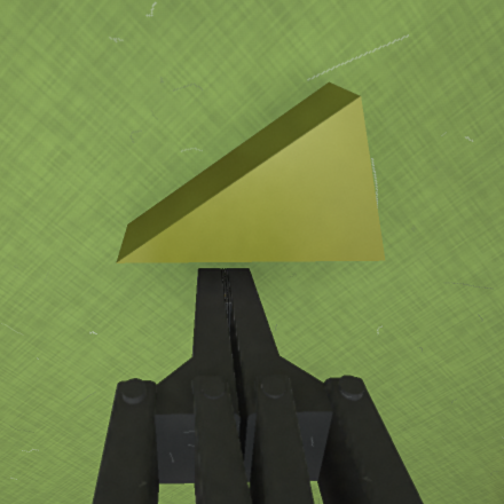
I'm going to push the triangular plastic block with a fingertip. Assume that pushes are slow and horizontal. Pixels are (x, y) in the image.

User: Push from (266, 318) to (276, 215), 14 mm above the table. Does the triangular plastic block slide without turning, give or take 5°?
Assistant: Yes
